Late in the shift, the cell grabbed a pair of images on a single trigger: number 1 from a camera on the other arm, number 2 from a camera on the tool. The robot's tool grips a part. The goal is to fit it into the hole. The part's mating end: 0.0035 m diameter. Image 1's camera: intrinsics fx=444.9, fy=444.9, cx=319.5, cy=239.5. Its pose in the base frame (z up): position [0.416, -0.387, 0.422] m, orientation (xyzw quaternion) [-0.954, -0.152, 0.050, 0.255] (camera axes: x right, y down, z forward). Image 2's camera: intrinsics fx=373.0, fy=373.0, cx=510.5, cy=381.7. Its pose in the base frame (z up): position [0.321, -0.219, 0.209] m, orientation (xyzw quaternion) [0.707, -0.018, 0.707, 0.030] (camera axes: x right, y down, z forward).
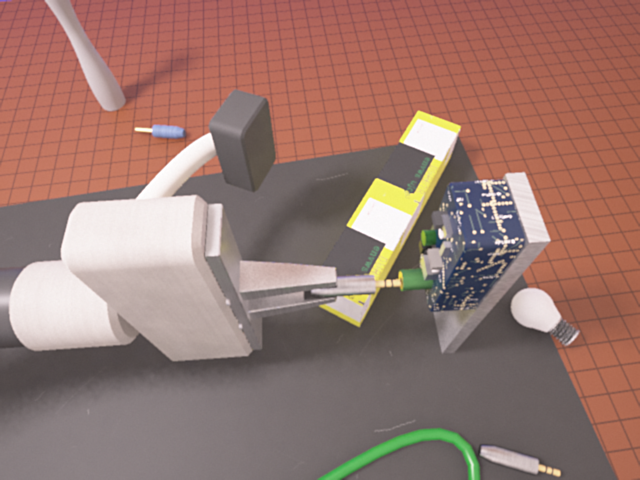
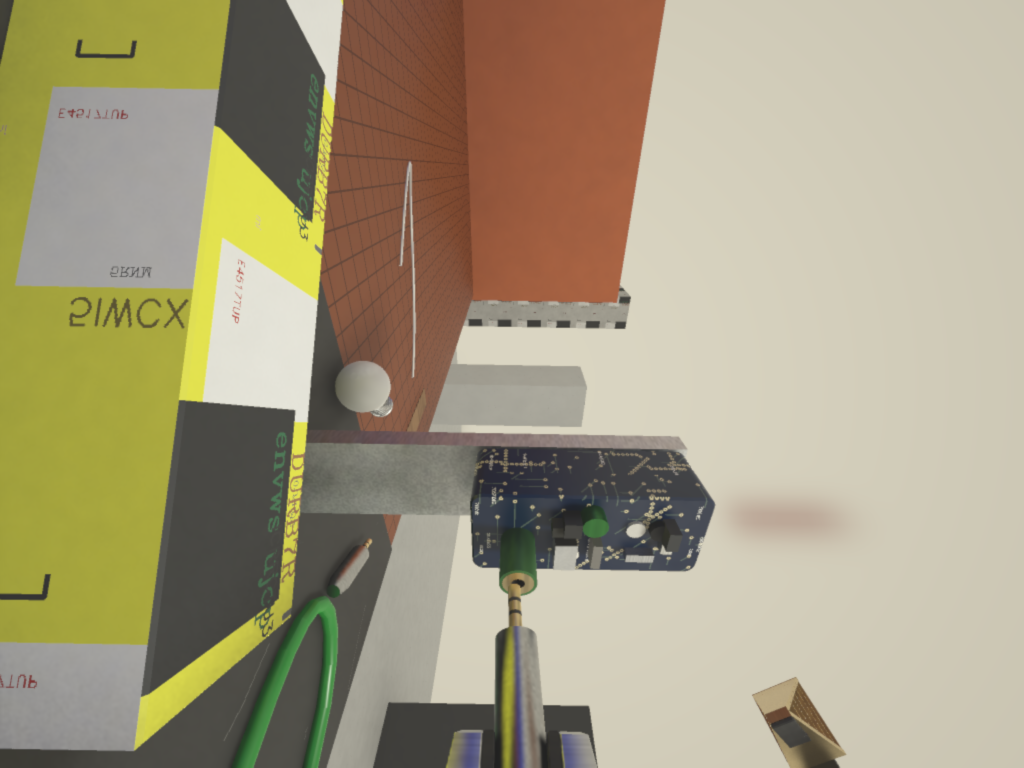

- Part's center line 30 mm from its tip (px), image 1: [342, 286]

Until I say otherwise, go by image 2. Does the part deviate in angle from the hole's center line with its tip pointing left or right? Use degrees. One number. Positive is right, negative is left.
-2
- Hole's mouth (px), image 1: [401, 280]
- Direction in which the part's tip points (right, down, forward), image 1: [1.00, -0.05, 0.05]
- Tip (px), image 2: [513, 586]
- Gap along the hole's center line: 0.2 mm
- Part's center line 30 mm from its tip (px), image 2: [519, 719]

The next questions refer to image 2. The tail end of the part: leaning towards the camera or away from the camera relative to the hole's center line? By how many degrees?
0°
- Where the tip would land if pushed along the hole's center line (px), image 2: [513, 585]

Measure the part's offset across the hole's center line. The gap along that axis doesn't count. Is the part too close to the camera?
No.

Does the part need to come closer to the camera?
Yes.
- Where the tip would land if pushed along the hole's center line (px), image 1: [400, 282]
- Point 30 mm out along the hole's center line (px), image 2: [519, 716]
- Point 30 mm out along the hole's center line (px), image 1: [343, 284]
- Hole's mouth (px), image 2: [518, 583]
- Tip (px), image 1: [400, 282]
